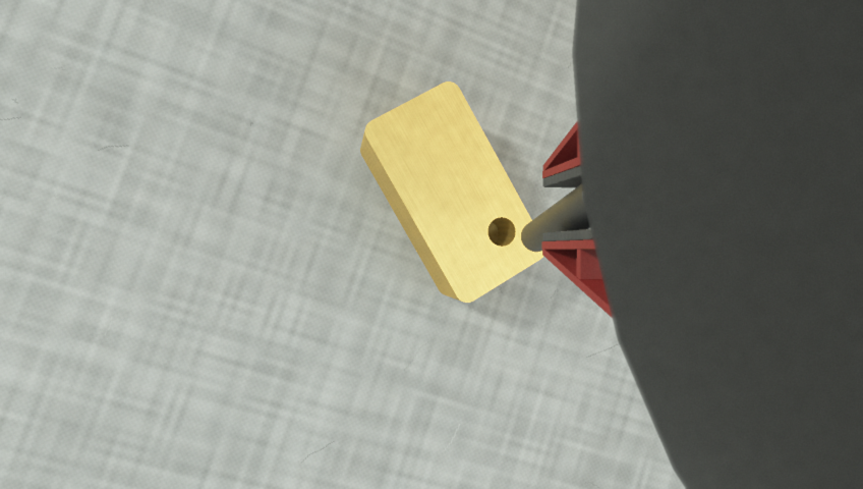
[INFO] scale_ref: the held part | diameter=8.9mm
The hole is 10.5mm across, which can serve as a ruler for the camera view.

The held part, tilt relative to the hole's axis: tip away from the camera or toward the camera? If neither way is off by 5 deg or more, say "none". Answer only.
Away

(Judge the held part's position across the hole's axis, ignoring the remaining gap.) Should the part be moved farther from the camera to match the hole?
Yes

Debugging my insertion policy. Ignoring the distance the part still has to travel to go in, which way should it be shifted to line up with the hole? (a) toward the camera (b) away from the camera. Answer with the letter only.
b

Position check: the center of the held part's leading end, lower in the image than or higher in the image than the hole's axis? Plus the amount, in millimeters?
Lower, 3.0 mm

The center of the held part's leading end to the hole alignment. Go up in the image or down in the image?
Up
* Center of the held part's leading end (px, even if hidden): (534, 237)
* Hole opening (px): (501, 231)
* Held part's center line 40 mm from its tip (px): (582, 209)
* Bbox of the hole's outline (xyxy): [487, 217, 515, 246]
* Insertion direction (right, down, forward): [-0.19, 0.02, 0.98]
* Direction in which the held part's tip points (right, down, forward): [-0.06, 0.14, 0.99]
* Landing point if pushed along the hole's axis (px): (496, 240)
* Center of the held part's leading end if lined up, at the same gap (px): (540, 226)
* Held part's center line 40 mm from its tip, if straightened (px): (606, 231)
